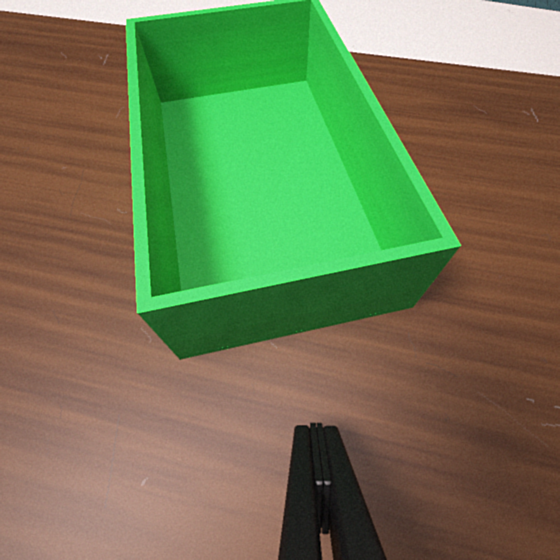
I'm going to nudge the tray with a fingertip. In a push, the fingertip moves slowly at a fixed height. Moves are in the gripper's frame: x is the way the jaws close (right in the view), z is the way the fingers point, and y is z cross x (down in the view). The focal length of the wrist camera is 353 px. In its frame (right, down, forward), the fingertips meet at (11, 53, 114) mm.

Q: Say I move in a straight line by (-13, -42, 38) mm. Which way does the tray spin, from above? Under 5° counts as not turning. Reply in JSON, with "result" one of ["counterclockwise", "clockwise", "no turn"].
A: {"result": "no turn"}
